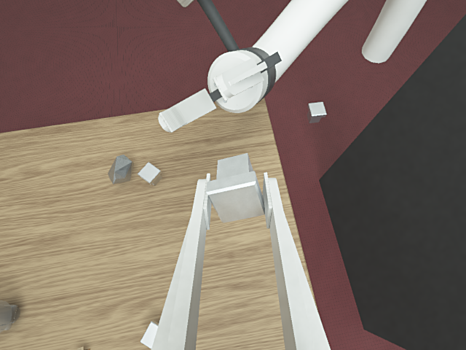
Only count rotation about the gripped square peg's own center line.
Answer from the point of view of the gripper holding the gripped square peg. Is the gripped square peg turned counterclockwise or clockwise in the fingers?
Counterclockwise
